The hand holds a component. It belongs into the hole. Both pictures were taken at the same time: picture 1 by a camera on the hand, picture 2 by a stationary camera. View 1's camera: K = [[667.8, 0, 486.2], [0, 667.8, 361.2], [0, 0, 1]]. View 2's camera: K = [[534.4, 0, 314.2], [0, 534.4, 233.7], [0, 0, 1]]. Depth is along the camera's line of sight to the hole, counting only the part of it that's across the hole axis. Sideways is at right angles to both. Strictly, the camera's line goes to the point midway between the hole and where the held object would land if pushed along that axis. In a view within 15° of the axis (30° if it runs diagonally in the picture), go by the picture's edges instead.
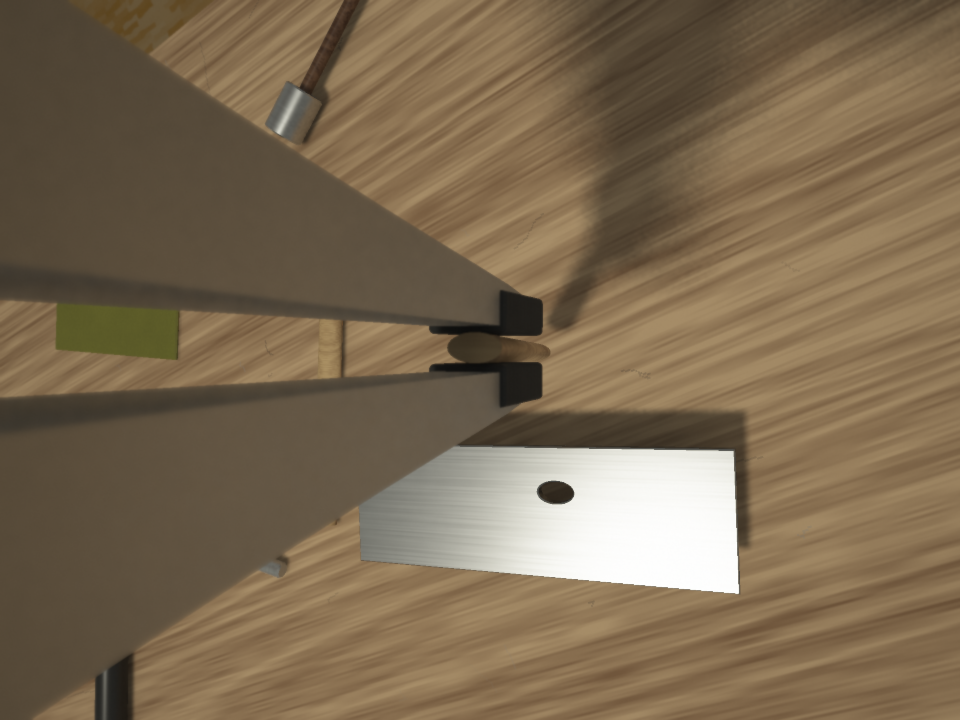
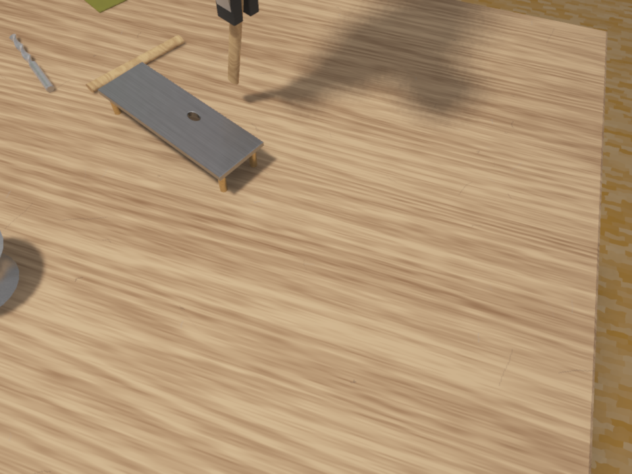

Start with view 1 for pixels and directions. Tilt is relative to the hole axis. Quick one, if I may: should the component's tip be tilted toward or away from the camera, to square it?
Toward
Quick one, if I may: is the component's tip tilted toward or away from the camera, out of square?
Away
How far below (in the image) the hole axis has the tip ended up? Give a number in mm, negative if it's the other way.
-40.2
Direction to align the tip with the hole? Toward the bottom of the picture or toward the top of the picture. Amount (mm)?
down, 40.2 mm
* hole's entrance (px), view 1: (555, 492)
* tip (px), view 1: (534, 352)
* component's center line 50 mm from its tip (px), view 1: (505, 350)
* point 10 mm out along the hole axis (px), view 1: (545, 499)
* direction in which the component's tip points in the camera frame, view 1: [0.19, 0.00, 0.98]
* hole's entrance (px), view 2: (193, 116)
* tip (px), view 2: (233, 79)
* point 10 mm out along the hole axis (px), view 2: (191, 104)
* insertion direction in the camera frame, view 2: [-0.02, 0.56, 0.83]
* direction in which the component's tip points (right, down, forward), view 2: [-0.17, 0.45, 0.88]
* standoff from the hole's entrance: 1.0 mm
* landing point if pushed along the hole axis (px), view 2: (233, 81)
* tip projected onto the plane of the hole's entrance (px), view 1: (535, 352)
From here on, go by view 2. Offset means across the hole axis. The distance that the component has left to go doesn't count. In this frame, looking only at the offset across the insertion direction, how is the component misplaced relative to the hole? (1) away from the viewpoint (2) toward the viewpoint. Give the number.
1
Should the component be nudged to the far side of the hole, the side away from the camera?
No
